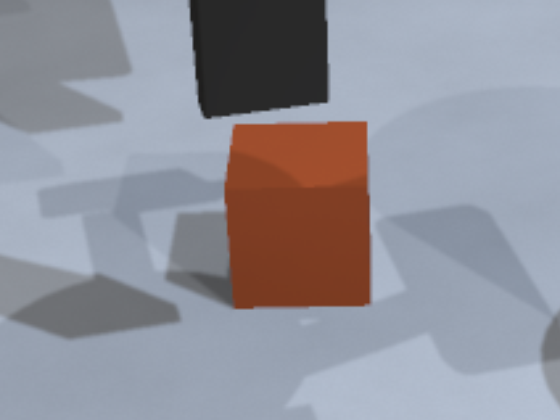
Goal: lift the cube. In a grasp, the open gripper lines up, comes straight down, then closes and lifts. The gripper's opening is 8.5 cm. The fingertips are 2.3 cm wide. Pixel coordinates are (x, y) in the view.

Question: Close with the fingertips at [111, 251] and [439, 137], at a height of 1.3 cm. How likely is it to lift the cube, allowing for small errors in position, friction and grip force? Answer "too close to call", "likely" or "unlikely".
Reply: too close to call
